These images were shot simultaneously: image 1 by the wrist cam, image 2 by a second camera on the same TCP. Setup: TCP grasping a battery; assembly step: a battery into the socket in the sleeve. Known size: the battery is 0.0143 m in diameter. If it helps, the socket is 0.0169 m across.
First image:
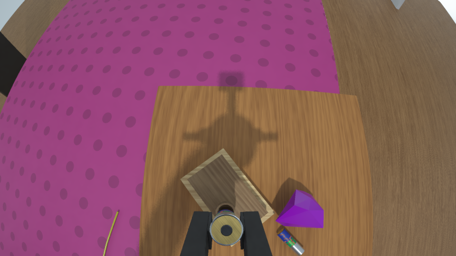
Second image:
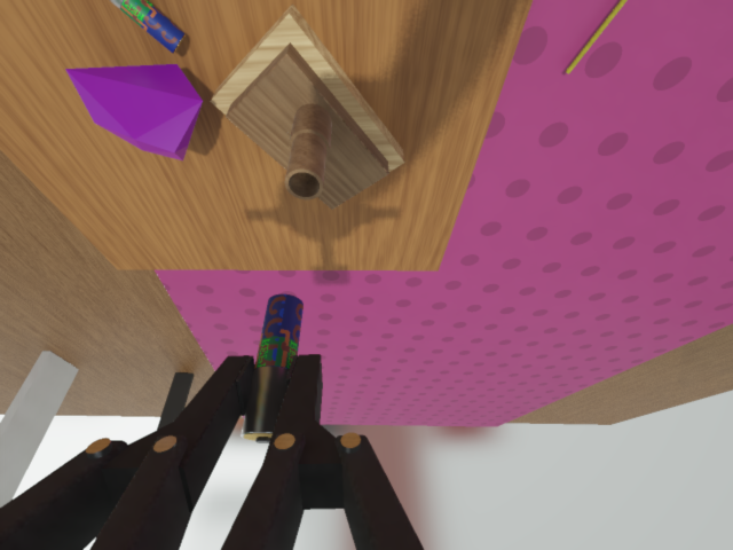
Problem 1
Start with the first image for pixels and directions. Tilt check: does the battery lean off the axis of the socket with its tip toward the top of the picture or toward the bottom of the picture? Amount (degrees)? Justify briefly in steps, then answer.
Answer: Tip at [225, 219]
50 mm back along its center line: [226, 230]
If it were straight, that would be at [225, 229]
The difference has a component of 1.1 px toward the bottom of the picture
At about 2.26 px/mm, that's 1.1 / 2.26 = 0.5 mm
Its tail end leans asin(0.5 / 50) = 1° that way, so its tip points toward the top of the picture
Answer: 1° up

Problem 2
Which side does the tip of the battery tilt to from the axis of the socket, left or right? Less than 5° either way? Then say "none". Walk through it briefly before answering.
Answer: Tip at [225, 219]
50 mm back along its center line: [226, 230]
If it were straight, that would be at [225, 229]
The difference has a component of 1.1 px right
At about 2.37 px/mm, that's 1.1 / 2.37 = 0.5 mm
Its tail end leans asin(0.5 / 50) = 1° that way, so its tip points left
Answer: none

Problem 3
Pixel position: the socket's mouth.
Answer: [225, 212]

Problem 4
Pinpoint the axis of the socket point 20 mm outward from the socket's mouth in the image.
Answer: [225, 213]

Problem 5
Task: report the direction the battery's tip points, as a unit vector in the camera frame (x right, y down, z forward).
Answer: [-0.02, 0.35, 0.94]

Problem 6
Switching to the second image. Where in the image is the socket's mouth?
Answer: [304, 185]

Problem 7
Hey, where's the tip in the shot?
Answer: [286, 302]

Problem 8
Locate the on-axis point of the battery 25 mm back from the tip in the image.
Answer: [276, 361]

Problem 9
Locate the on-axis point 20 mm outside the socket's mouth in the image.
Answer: [300, 210]

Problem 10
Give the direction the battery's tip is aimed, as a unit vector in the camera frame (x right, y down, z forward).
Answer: [-0.01, -0.80, 0.60]

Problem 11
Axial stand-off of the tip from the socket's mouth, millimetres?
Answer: 75.9 mm

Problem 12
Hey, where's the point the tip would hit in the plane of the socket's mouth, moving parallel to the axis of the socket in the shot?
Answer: [303, 183]

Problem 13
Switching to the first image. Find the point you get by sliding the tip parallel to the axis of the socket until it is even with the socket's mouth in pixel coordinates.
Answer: [225, 214]
